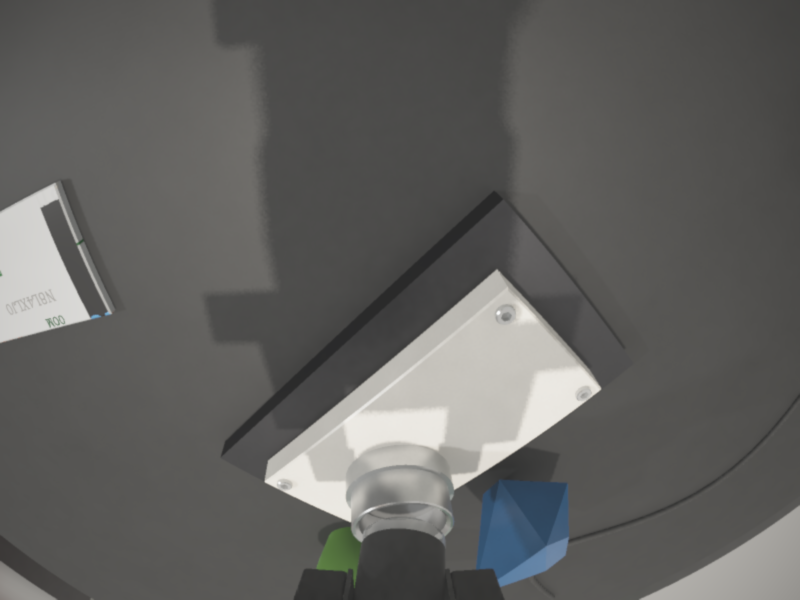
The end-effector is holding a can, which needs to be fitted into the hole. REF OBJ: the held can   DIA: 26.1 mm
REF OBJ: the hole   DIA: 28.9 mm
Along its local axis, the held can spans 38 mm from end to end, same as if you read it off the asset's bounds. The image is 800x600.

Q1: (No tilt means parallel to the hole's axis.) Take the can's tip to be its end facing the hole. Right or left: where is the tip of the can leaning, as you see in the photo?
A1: right
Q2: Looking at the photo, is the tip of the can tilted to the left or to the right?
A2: To the right.
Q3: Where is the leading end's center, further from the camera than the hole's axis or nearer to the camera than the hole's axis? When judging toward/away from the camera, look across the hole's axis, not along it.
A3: nearer
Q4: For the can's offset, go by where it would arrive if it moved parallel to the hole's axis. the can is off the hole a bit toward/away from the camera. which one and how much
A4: toward, 2 mm
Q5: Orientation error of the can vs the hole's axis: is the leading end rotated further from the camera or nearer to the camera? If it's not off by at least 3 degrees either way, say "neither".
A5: further
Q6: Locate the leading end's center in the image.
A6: (404, 535)
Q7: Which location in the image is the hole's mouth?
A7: (403, 528)
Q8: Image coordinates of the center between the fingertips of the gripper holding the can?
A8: (398, 582)
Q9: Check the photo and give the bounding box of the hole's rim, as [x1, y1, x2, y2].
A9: [359, 506, 446, 547]
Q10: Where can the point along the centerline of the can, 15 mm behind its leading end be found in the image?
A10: (401, 575)
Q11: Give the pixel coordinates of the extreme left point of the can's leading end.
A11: (370, 533)
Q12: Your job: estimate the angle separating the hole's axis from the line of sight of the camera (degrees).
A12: 61
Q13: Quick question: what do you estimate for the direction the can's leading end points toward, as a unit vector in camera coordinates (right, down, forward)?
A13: [0.07, -0.45, 0.89]
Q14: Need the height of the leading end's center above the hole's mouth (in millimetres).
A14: 3
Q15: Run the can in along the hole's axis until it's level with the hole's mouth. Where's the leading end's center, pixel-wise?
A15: (403, 526)
